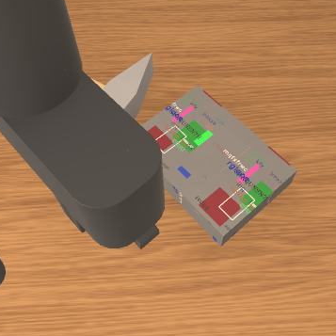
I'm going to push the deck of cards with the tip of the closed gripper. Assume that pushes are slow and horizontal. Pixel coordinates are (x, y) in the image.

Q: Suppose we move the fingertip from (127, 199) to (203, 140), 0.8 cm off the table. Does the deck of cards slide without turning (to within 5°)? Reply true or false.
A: false
